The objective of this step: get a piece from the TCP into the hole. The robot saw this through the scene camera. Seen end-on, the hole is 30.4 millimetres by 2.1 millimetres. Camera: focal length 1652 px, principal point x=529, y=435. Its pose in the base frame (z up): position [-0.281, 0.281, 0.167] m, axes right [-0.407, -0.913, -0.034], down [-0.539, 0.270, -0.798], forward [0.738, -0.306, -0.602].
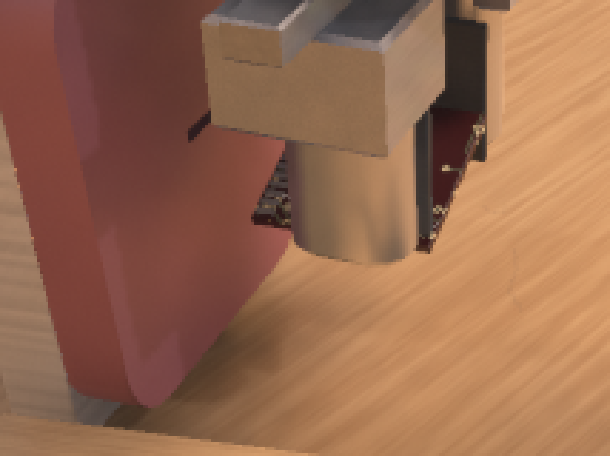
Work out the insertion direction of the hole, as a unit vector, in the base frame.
[0.66, 0.75, 0.00]
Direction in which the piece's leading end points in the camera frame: [-0.94, -0.18, 0.28]

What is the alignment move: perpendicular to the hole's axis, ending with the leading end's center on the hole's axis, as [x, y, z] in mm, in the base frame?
[1.8, -1.5, 8.5]
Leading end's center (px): x=283, y=155

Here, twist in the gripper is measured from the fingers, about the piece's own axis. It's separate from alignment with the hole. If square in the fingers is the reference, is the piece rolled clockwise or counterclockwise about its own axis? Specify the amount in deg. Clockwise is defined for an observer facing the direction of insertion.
Counterclockwise, 21°

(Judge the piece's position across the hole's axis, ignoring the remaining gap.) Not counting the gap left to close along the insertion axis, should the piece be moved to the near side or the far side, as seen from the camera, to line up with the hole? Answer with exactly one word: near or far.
near

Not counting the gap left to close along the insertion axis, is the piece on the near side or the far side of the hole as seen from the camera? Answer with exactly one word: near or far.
far
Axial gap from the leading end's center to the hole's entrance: 10.4 mm
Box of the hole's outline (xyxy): [187, 56, 265, 143]

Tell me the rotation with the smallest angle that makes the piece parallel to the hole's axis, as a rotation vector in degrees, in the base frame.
[-1, 0, 2]
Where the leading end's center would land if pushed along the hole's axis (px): x=229, y=148
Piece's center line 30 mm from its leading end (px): x=444, y=179
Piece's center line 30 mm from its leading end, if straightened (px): x=446, y=174

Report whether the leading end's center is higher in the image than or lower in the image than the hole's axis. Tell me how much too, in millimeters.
Lower, 8.6 mm

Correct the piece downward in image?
No

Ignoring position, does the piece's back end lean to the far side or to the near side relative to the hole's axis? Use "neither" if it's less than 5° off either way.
neither
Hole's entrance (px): x=228, y=98

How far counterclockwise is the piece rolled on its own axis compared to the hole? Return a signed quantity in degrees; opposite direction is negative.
21
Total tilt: 2°
